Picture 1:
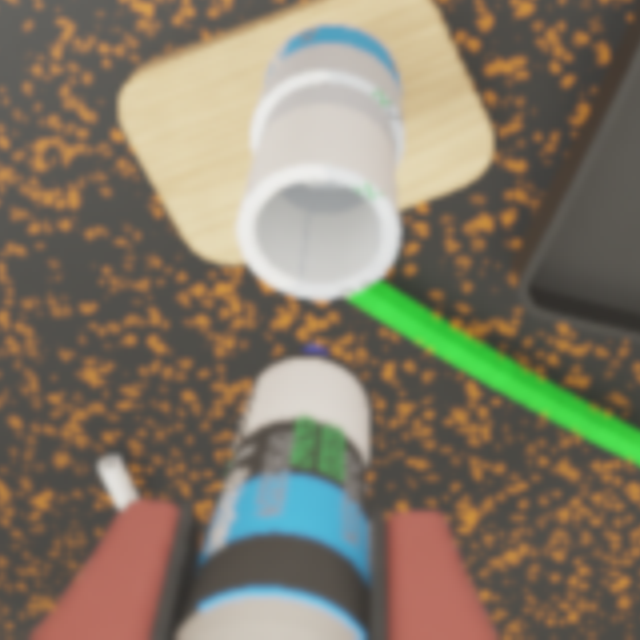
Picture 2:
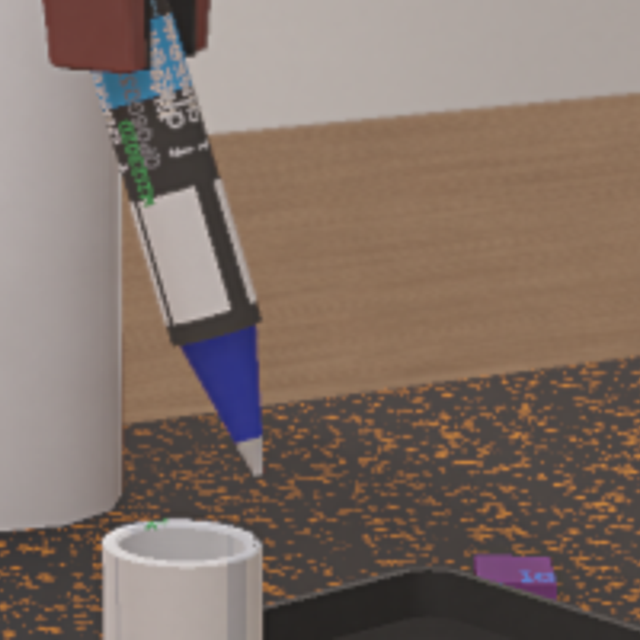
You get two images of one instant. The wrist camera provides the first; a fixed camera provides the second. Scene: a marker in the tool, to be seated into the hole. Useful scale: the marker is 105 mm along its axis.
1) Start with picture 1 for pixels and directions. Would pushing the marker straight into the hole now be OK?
Not yet. Swing the marker's tail end 18° away from the camera, pivoting on its leading end. Shift the marker 0.0152 m towards the camera. Then push it straight in.
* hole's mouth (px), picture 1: [318, 235]
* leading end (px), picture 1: [316, 348]
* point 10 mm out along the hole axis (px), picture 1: [315, 264]
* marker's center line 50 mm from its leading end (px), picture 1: [299, 467]
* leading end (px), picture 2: [258, 474]
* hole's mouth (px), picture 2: [182, 541]
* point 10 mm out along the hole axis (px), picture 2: [181, 487]
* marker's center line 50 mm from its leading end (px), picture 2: [178, 202]
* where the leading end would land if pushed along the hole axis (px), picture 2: [259, 554]
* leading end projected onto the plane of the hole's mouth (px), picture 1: [320, 303]
